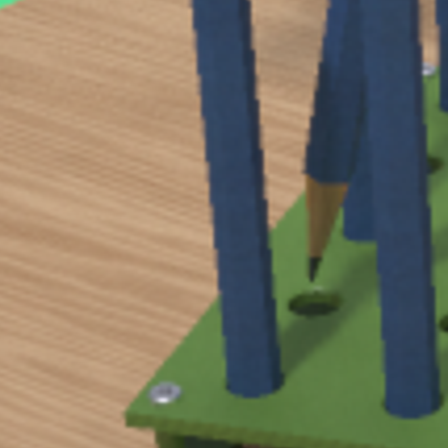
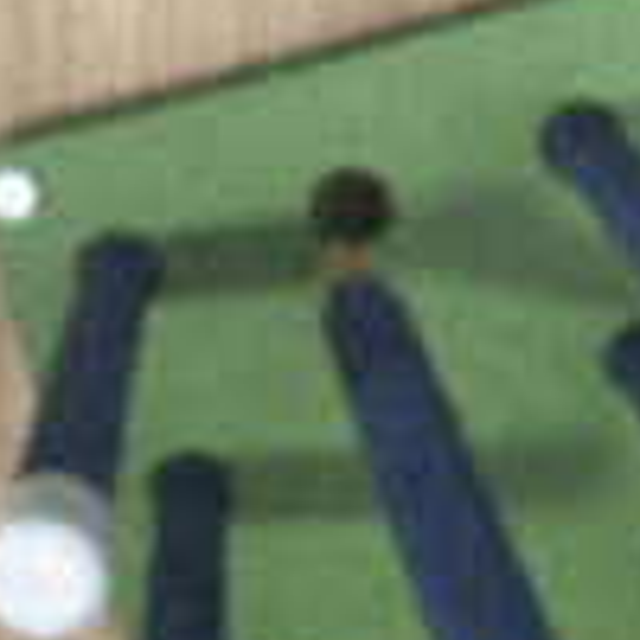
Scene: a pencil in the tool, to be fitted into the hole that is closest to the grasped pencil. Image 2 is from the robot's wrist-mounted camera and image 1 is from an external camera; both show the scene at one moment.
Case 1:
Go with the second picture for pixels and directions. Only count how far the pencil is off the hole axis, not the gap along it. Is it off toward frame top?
No
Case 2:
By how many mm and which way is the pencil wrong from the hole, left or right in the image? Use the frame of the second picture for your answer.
3 mm left
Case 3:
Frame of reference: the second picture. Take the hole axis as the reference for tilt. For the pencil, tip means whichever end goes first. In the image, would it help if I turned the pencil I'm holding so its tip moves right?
Yes
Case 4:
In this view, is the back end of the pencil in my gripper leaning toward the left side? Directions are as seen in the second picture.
No
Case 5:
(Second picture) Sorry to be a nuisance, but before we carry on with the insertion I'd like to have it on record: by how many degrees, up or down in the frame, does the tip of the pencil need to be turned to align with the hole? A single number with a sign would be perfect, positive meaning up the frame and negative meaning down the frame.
-10°
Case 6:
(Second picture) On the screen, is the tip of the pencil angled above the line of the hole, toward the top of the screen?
Yes
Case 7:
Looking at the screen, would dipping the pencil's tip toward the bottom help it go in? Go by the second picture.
Yes
